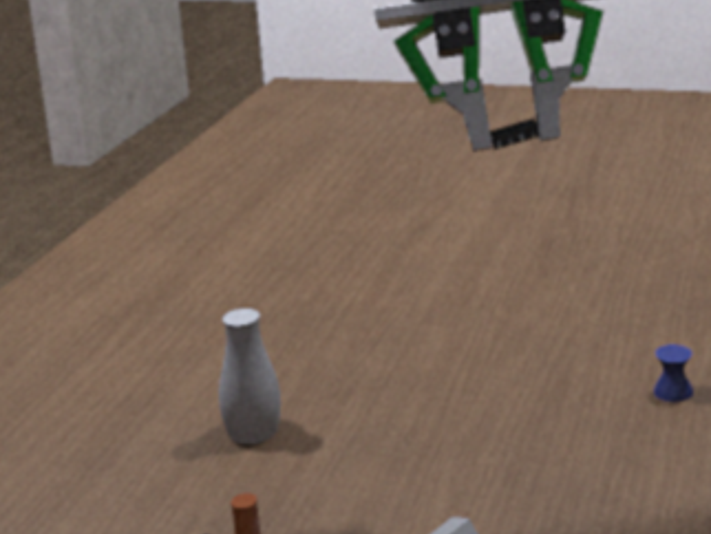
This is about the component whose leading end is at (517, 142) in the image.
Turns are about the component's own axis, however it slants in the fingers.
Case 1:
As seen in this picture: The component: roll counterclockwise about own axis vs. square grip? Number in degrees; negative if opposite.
8
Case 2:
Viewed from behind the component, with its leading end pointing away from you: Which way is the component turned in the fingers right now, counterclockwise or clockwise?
Clockwise
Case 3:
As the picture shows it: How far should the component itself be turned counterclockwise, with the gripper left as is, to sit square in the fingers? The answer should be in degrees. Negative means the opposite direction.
-8
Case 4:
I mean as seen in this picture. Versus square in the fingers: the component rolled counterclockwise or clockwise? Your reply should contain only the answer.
Counterclockwise
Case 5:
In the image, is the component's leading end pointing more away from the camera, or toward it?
Toward
